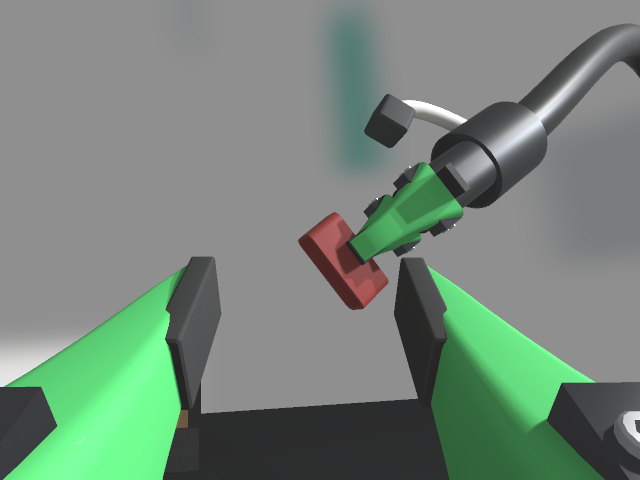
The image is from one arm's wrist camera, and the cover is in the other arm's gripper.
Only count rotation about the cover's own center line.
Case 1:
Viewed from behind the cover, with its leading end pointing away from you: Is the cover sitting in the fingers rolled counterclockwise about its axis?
yes
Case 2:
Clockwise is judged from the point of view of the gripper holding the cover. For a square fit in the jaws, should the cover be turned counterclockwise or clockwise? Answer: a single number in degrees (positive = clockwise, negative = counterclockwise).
+9
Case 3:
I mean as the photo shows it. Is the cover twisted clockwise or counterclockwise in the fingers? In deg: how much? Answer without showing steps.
clockwise, 9°
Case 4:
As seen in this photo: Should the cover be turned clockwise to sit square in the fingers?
no
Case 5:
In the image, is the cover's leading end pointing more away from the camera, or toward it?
toward
